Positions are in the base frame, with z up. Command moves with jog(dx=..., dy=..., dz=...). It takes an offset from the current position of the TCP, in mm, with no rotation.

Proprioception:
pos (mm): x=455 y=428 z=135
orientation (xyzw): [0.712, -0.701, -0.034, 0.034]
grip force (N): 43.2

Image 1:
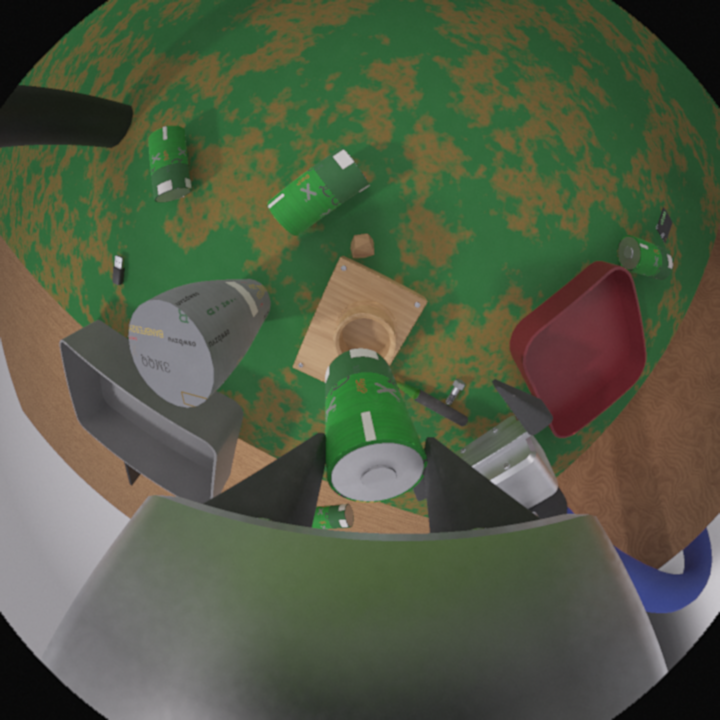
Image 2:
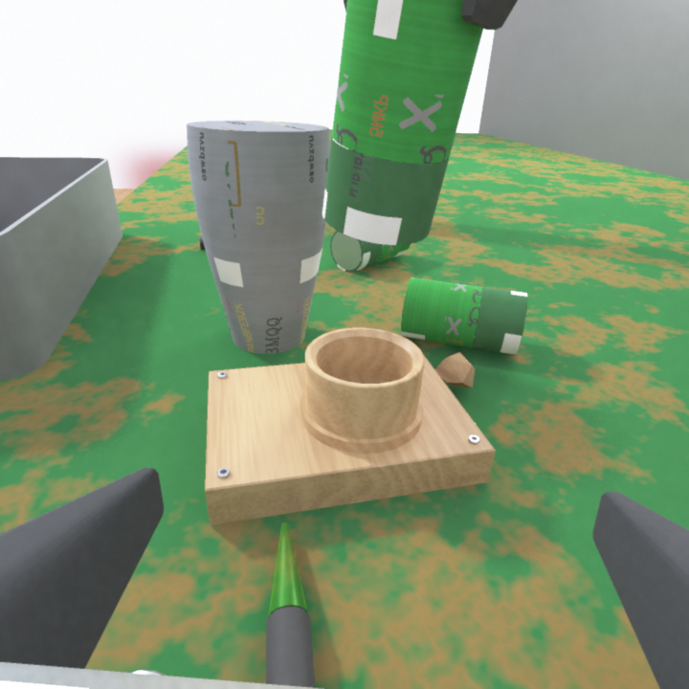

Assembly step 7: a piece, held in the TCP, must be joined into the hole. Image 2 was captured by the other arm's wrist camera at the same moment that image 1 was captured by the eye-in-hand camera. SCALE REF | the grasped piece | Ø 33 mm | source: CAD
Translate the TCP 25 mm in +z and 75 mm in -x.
jog(dx=-75, dy=0, dz=25)
